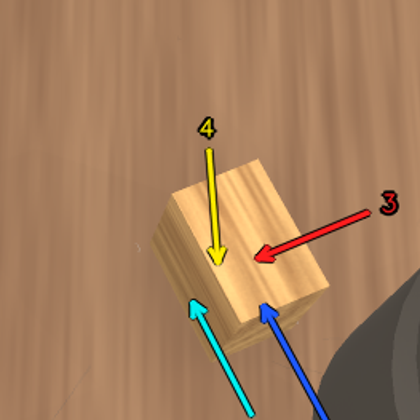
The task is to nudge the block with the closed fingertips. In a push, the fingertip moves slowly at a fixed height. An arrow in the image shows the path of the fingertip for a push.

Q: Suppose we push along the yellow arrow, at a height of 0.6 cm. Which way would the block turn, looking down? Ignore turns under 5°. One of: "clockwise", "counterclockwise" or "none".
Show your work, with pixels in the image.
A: The push goes from (209, 150) to (218, 261).
In the image, it goes mostly down.
The center of mass is at (234, 263). Projected to the push's height, it's at (224, 277).
The push's line passes through the center of mass.
Pushing down, through the center of mass, slides it with almost no turn.
Answer: none
